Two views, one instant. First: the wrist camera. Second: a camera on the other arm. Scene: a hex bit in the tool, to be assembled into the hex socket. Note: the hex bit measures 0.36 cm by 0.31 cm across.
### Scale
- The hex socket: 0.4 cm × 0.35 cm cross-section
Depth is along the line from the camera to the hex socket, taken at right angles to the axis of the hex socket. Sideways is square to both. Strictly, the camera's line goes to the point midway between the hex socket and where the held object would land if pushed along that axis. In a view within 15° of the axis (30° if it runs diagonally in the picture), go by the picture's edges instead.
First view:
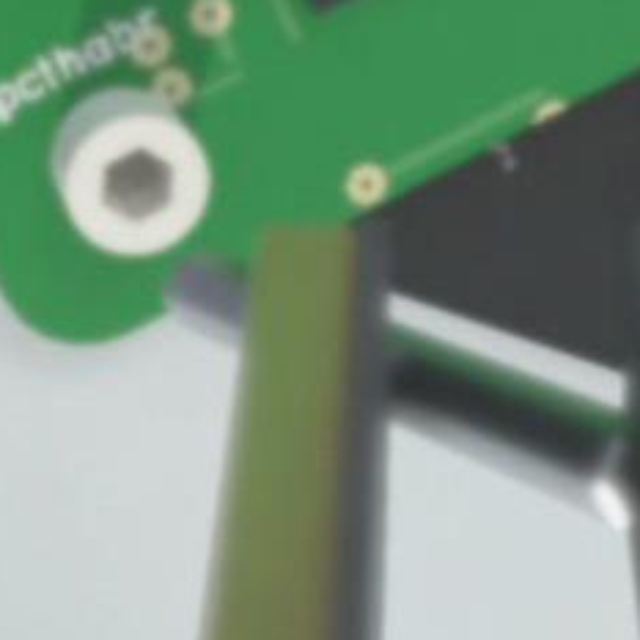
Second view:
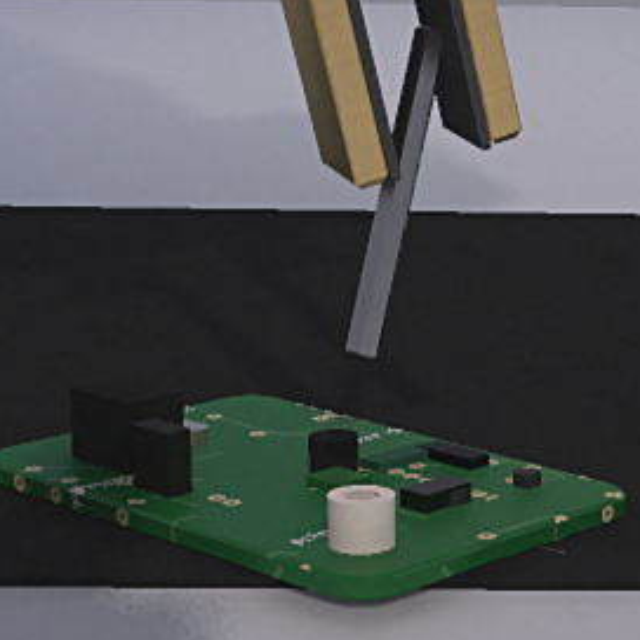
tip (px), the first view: [196, 287]
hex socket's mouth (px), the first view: [137, 185]
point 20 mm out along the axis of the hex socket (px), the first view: [218, 325]
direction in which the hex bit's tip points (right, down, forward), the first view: [-0.48, -0.07, 0.88]
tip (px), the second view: [361, 355]
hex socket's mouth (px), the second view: [361, 494]
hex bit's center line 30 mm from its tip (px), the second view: [424, 62]
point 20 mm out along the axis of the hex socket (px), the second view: [359, 302]
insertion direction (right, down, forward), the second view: [-0.02, 0.97, 0.23]
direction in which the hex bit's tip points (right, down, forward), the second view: [-0.21, 0.98, 0.01]
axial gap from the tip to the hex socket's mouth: 14.7 mm
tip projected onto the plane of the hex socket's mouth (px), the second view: [362, 495]
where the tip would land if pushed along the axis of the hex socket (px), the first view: [139, 189]

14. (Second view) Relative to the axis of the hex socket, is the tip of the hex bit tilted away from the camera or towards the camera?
towards

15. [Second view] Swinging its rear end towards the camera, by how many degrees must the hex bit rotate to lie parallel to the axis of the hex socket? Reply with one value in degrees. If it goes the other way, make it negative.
11

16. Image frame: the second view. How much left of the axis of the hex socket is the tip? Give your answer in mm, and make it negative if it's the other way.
-0.1

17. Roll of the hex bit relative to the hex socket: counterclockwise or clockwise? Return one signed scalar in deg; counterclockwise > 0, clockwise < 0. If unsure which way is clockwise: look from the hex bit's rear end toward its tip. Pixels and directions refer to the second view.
-24

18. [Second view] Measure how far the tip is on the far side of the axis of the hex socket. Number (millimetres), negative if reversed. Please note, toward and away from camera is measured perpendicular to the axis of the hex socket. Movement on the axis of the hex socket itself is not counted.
-0.1

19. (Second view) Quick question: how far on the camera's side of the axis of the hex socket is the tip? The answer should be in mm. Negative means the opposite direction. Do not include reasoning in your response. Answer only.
0.1

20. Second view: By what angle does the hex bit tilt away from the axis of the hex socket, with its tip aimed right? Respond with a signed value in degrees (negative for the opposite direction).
-13
